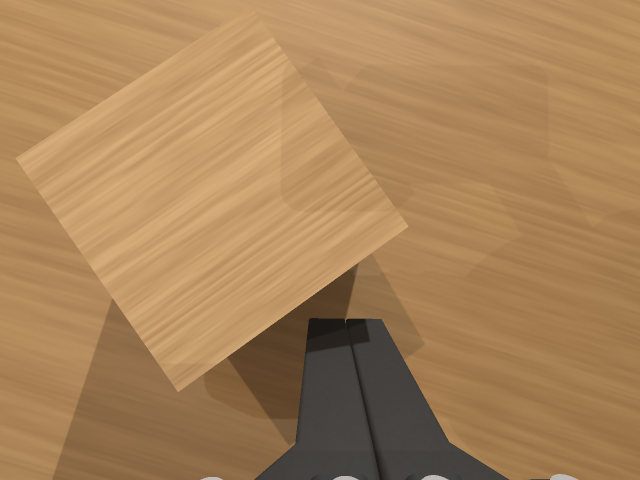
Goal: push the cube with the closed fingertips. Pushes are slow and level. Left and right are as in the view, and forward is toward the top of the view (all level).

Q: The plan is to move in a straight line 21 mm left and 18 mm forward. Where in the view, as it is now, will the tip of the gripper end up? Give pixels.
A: [261, 290]

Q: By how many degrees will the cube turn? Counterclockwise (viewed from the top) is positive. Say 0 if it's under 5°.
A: -15
